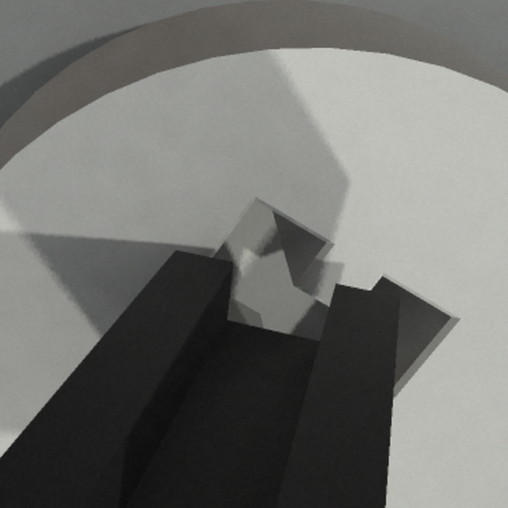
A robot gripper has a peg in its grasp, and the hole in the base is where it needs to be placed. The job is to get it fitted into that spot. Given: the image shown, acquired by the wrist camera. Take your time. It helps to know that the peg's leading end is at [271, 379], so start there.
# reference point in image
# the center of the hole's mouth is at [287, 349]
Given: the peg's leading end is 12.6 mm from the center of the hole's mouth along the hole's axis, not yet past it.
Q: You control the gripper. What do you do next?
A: Swing the peg's back end 13° to the right and 15° further from the camera, pivoting on its leading end. Turn it 28° clockwise, as seen from its back end. Shift the peg 4.0 mm to the right and 3.6 mm further from the camera. Then push it straight in.
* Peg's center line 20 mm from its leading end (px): [251, 434]
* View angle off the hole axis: 36°
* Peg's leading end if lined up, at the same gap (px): [297, 392]
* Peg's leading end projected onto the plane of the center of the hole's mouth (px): [262, 337]
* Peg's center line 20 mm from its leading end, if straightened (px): [287, 461]
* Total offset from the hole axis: 5.4 mm
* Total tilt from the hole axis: 20°
